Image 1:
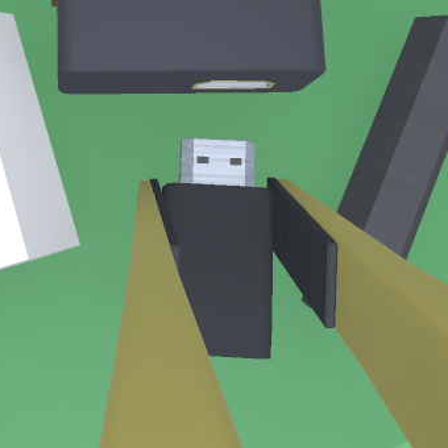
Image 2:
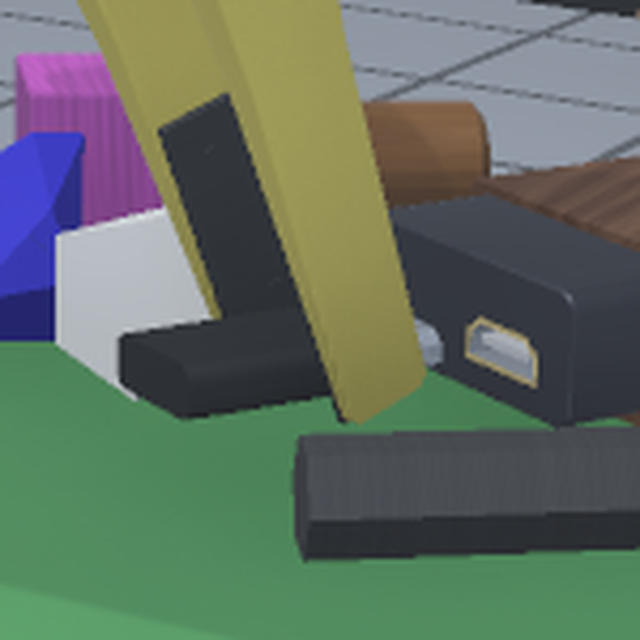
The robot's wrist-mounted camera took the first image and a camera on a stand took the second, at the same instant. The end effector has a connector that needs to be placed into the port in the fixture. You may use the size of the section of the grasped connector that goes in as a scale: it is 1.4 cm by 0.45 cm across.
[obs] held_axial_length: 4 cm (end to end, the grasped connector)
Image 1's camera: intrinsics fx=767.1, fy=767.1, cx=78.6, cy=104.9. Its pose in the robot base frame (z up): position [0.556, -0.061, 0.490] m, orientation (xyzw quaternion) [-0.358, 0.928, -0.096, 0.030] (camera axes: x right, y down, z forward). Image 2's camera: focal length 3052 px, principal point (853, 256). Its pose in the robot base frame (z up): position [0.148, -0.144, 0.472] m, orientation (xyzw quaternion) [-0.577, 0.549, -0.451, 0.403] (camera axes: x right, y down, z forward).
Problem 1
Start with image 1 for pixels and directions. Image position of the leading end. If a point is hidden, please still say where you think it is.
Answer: (218, 140)
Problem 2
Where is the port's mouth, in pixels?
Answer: (233, 84)
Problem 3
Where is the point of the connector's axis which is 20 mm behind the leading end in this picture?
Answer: (215, 244)
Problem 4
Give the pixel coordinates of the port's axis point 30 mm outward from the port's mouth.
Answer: (242, 236)
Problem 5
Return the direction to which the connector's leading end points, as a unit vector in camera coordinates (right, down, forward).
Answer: [0.06, -0.98, 0.19]
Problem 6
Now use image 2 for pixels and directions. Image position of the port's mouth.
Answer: (501, 349)
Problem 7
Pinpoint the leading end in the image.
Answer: (415, 334)
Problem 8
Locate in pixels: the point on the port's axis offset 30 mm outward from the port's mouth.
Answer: (320, 383)
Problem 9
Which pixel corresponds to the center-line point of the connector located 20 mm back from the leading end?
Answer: (287, 355)
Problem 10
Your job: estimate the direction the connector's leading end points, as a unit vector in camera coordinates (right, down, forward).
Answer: [0.77, -0.12, 0.63]
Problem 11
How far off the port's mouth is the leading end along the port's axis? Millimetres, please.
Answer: 11.6 mm
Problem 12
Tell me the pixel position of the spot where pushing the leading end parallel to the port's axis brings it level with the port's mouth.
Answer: (484, 321)
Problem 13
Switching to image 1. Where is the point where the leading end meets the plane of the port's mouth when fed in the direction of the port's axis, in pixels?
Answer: (215, 81)
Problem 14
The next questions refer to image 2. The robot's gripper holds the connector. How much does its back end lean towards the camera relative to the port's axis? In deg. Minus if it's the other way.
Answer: -4
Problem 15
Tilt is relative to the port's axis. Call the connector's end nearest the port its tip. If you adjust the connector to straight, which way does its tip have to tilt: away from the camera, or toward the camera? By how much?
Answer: Away from the camera, 4 degrees
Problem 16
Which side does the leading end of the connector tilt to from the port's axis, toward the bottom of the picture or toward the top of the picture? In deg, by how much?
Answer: 1° down
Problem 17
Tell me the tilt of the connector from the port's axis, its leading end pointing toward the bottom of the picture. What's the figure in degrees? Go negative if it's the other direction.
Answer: 1
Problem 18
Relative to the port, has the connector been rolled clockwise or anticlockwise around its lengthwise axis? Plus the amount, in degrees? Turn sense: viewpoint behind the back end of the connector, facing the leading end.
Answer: 2° anticlockwise
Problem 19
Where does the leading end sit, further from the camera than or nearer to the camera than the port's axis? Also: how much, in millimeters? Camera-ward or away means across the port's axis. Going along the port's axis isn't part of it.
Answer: 3.0 mm further
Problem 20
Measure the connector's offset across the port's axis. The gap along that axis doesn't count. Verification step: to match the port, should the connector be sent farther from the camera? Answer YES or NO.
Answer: NO
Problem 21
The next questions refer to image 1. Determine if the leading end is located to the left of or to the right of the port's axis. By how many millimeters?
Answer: 3.6 mm left
